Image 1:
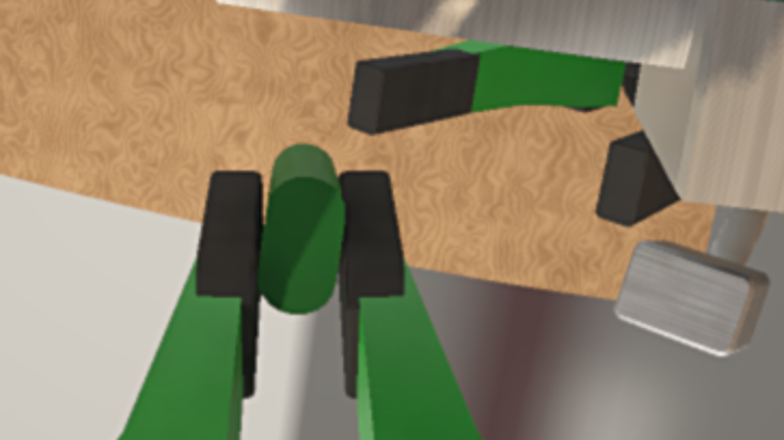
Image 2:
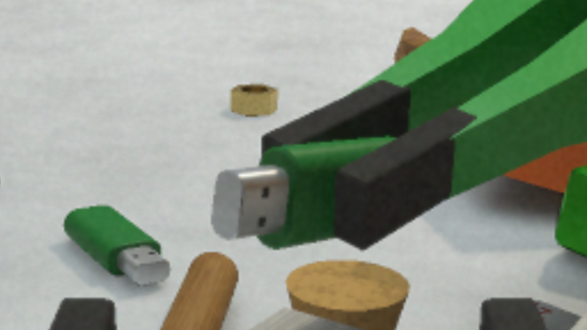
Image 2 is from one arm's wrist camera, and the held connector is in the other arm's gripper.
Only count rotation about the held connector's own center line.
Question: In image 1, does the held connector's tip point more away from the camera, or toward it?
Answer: Away
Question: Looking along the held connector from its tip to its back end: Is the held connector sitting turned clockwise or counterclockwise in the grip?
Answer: Counterclockwise
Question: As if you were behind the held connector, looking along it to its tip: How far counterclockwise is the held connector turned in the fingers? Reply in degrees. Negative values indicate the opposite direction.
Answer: -7
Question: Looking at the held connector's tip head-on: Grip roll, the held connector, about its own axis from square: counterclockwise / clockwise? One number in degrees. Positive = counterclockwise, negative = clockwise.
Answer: 7
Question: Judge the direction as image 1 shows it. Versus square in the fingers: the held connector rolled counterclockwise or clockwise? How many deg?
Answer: 7° clockwise
